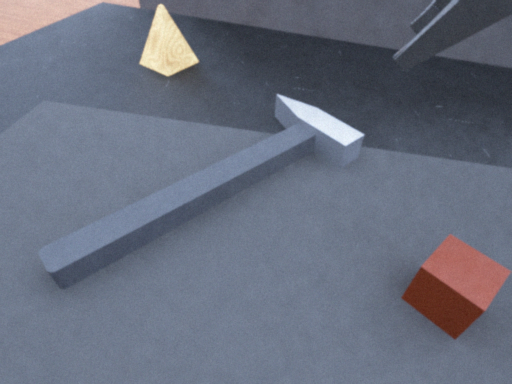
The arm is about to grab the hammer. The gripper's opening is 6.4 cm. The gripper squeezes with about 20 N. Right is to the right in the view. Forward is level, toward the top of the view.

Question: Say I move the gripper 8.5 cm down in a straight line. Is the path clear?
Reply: Yes
